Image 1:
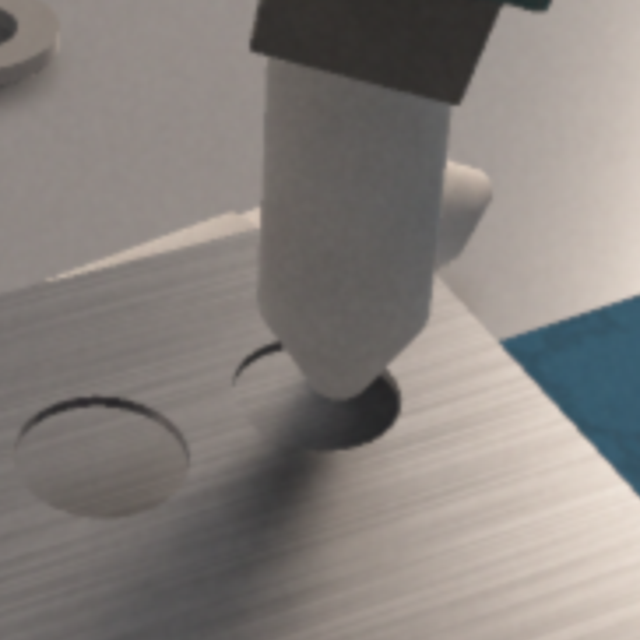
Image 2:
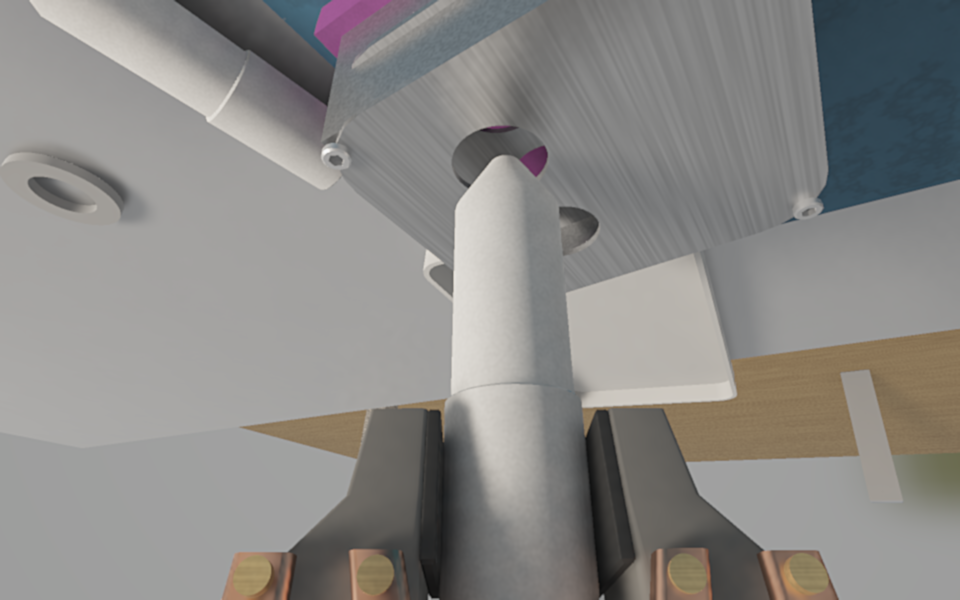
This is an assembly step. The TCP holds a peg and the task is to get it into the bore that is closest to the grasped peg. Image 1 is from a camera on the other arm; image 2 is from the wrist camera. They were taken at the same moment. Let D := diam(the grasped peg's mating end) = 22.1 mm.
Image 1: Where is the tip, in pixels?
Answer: (338, 381)
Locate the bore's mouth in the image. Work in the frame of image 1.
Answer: (316, 392)
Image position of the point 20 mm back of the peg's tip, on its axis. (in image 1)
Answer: (346, 260)
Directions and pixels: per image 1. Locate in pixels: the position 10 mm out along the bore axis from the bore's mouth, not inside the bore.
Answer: (324, 335)
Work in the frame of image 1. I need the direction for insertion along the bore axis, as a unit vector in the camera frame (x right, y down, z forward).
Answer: [-0.05, 0.77, 0.63]
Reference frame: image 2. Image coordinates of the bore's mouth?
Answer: (500, 163)
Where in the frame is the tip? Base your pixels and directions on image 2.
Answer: (505, 166)
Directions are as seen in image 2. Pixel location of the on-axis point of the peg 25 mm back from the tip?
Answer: (508, 260)
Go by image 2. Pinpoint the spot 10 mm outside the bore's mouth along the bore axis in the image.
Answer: (501, 196)
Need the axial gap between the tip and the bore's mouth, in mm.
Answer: 3.4
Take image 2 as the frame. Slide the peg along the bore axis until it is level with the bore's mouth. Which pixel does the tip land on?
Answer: (504, 155)
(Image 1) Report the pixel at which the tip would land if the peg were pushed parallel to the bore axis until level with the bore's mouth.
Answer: (335, 400)
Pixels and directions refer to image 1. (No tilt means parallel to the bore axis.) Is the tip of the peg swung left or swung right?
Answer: It's swung right.
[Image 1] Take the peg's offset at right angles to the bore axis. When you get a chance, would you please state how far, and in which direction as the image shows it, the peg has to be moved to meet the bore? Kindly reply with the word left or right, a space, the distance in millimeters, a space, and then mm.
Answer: left 2.6 mm
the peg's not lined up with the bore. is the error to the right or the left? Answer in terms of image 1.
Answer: to the right
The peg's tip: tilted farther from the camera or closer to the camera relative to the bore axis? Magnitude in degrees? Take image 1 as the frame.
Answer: 0°
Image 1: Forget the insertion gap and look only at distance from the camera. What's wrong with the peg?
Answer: Too close to the camera.
